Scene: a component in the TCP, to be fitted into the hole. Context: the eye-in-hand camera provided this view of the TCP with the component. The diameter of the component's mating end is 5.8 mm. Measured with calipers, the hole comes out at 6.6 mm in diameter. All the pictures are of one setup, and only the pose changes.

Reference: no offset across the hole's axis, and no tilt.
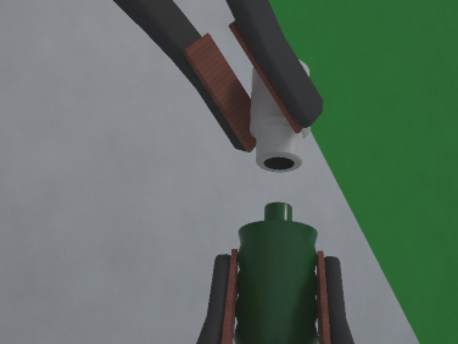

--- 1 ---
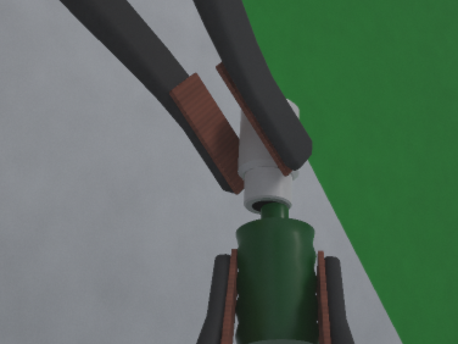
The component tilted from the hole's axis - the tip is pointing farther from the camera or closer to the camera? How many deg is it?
Farther, 2.9°
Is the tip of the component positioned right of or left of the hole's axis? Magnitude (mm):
Right, 1.5 mm
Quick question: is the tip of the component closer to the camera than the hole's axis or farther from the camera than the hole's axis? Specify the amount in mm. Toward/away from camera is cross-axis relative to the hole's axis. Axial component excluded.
0.0 mm
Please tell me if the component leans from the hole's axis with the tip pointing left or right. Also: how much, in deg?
Left, 2.5°
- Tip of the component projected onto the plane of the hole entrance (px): (274, 206)
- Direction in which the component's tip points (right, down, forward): [-0.02, -0.85, 0.53]

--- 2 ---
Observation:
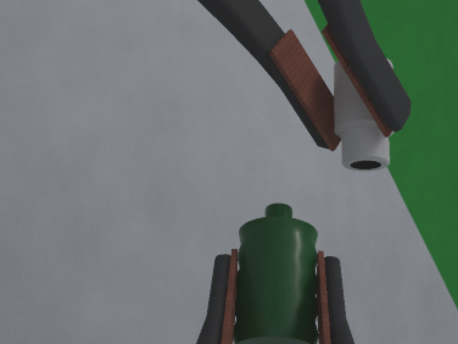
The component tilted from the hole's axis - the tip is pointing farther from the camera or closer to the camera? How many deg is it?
Farther, 14.0°
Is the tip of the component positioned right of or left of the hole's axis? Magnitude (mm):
Left, 18.3 mm
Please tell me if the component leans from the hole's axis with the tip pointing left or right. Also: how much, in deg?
Left, 0.4°
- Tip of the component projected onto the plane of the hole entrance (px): (279, 164)
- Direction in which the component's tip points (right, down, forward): [0.03, -0.83, 0.56]

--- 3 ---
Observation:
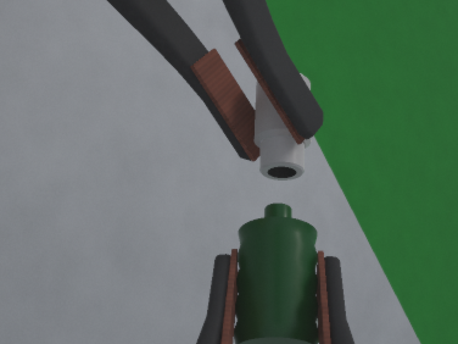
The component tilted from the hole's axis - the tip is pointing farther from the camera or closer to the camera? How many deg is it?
Farther, 6.7°
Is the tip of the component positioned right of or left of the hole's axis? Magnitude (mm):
Left, 0.7 mm
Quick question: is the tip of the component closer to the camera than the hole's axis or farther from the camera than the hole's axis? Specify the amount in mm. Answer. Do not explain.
Closer, 7.6 mm
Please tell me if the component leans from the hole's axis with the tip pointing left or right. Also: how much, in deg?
Left, 0.3°
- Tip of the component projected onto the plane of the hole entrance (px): (278, 158)
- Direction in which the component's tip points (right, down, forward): [0.02, -0.83, 0.55]

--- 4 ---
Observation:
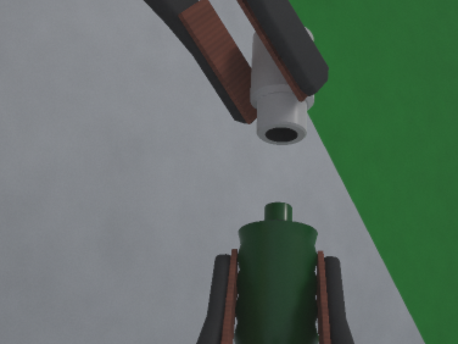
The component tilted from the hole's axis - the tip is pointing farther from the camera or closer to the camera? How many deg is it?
0.0°
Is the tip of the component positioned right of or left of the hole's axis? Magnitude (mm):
Left, 0.4 mm
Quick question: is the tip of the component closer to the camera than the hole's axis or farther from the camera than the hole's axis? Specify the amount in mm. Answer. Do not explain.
Farther, 11.3 mm
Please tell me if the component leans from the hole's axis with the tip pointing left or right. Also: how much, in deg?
0.0°
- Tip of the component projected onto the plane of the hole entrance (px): (279, 158)
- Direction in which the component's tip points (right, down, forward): [0.02, -0.89, 0.46]

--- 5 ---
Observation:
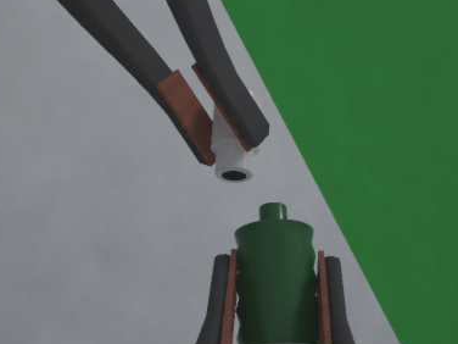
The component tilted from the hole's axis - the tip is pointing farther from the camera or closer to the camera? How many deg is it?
Farther, 1.6°
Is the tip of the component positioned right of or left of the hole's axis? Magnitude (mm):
Right, 9.3 mm
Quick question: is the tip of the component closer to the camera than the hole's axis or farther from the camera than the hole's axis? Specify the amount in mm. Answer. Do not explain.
Closer, 33.7 mm
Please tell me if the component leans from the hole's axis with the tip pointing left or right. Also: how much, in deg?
Left, 3.9°
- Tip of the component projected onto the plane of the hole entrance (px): (274, 116)
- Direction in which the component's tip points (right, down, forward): [-0.05, -0.87, 0.48]

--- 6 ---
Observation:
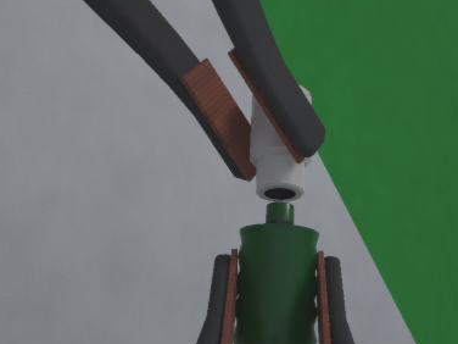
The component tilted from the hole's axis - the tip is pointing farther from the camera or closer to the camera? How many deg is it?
Closer, 5.7°
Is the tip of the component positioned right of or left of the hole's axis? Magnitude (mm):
Right, 0.1 mm
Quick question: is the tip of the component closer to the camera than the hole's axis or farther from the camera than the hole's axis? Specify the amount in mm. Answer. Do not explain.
Closer, 0.1 mm
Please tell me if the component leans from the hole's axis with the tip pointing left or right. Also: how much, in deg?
Right, 1.5°
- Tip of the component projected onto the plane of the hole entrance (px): (280, 193)
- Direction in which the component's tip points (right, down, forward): [0.05, -0.93, 0.37]

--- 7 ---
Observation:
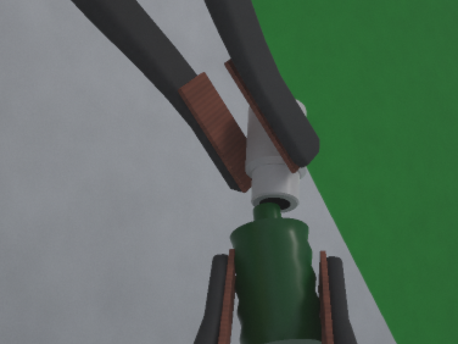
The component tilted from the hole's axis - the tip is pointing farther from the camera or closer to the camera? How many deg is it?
Farther, 0.2°
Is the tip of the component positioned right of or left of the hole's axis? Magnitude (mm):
Left, 1.8 mm
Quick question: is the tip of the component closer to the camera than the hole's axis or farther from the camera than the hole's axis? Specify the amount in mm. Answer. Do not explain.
Closer, 0.3 mm
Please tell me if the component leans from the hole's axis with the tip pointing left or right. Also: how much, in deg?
Left, 8.1°
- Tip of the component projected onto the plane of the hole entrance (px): (266, 203)
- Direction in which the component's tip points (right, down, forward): [-0.12, -0.85, 0.51]
